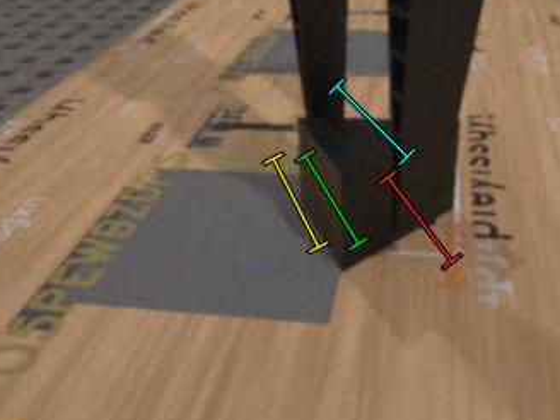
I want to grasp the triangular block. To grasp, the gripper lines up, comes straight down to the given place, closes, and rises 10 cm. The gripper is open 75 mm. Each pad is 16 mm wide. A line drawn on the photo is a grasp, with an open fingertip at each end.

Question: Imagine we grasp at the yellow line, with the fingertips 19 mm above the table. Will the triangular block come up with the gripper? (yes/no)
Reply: no
